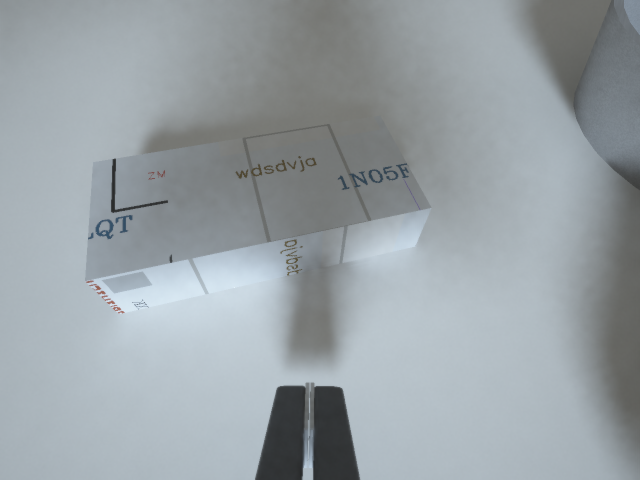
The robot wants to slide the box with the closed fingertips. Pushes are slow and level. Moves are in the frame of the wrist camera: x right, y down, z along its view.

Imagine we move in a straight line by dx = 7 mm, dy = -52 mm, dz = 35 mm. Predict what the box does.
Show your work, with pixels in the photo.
The push goes from [309, 399] to [333, 196].
In the photo, it goes mostly up.
The center of mass is at [261, 206].
The push's line passes right of the center of mass.
Pushing up, right of the center of mass, turns it counterclockwise.
Answer: It slides, and turns counterclockwise by about 25° (seen from above).
